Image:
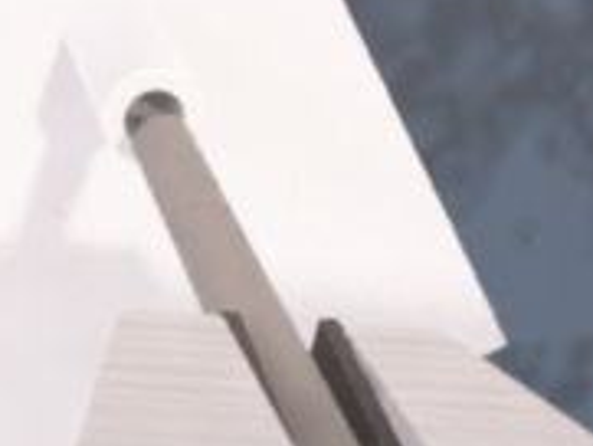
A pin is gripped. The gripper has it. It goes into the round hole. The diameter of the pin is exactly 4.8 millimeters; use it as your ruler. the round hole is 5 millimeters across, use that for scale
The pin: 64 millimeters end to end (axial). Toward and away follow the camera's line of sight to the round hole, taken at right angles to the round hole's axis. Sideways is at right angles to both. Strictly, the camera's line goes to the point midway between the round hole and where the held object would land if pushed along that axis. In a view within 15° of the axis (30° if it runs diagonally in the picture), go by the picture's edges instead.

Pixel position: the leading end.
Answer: [162, 143]
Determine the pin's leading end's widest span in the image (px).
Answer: 63
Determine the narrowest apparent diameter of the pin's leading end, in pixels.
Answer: 55
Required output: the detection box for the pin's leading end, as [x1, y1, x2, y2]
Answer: [131, 114, 192, 171]
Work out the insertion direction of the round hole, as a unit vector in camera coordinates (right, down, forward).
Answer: [-0.03, -0.47, 0.88]
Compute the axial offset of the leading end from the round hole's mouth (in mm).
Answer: 3.3
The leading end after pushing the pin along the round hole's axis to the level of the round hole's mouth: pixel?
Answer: [154, 127]
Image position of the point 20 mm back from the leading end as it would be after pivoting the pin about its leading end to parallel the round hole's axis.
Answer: [216, 256]
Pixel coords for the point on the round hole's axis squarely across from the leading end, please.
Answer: [162, 134]
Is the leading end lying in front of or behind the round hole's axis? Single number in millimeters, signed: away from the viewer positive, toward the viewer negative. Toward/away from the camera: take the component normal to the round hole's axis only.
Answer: 0.7
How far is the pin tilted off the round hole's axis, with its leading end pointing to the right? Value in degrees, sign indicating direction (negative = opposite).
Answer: 0
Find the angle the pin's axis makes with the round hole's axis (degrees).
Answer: 0
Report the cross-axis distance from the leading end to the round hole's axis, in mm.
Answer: 0.7
